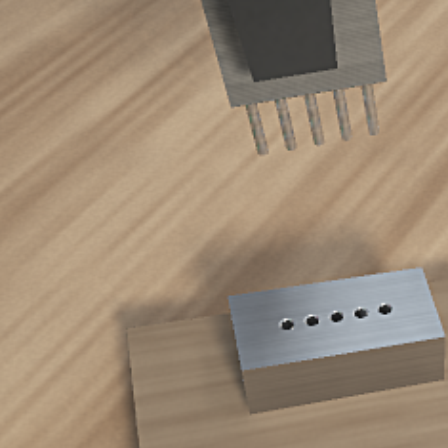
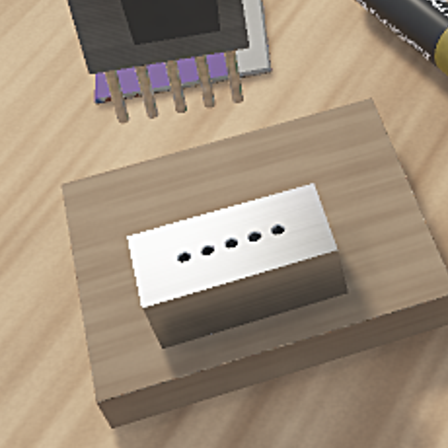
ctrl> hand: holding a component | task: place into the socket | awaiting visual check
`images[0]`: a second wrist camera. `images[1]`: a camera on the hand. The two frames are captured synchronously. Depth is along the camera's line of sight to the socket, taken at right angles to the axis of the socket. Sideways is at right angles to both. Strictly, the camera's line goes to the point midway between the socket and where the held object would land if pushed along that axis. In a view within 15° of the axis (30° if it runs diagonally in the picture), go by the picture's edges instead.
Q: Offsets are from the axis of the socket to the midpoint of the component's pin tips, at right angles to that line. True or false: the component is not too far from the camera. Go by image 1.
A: False

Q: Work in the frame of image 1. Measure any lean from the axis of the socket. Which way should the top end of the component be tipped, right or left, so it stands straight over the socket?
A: It should be tipped right.

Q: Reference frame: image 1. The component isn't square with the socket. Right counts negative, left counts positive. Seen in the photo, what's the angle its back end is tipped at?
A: 6°
